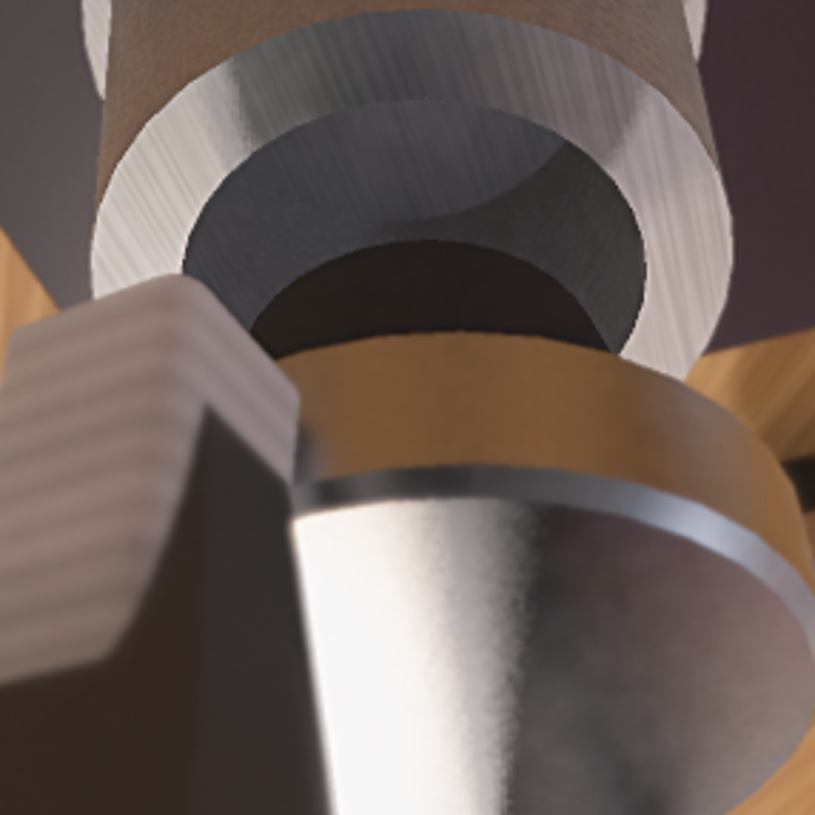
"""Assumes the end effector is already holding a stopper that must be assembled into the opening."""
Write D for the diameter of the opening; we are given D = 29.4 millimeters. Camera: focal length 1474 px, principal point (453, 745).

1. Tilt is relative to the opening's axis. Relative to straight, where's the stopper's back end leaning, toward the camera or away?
It's leaning toward the camera.
